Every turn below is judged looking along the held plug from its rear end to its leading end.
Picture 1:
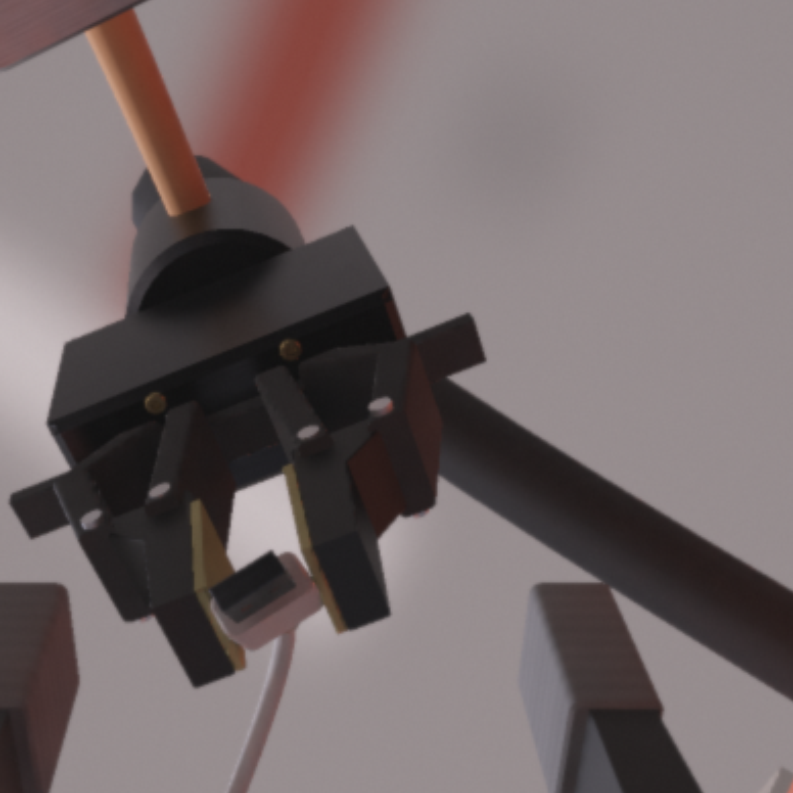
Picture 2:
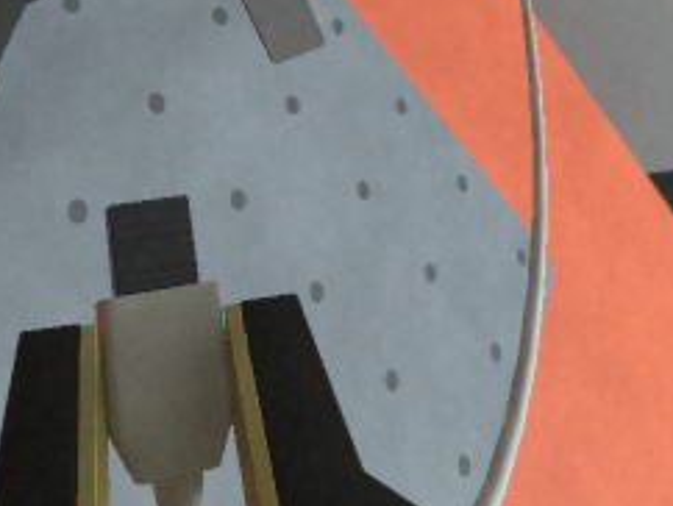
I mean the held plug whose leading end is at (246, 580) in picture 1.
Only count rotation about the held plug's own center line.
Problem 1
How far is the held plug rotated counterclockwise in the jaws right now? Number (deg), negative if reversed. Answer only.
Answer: -12
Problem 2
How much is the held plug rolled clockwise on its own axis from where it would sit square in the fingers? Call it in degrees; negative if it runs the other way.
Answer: 12
